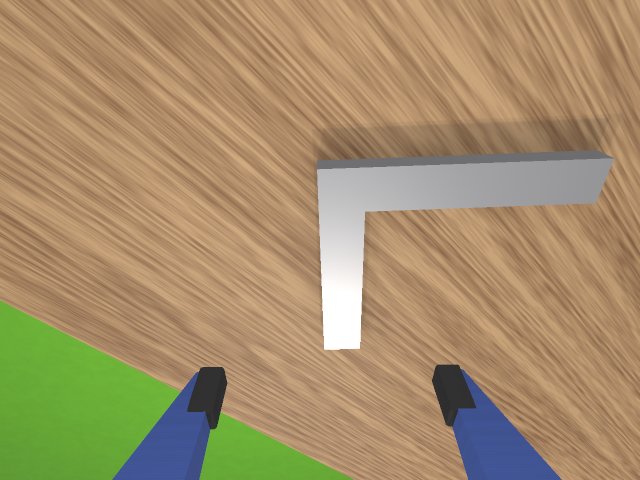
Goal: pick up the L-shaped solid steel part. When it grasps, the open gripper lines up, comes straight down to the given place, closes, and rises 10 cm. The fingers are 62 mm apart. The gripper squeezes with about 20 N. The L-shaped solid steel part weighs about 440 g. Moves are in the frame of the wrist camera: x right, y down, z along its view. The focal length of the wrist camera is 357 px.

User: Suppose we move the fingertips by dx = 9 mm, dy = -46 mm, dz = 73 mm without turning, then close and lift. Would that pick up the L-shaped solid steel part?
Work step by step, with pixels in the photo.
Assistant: Open fingertips: [281, 228] and [404, 227]
Their height above the table: 5 mm
Way in: clear.
The fingers overlap it by 6 mm from their tips.
Width at the pads: 21 mm
Once gripped, the pads press on it head-on.
Weight: about 440 g
Center of mass: [403, 228], 32 mm horizontally from the middle of where it's gripped
The pads can hold that.
Answer: Yes.

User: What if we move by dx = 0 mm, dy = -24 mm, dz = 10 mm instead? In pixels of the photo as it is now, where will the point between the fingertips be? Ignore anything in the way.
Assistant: [329, 288]

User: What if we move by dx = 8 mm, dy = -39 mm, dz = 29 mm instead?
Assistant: [350, 244]
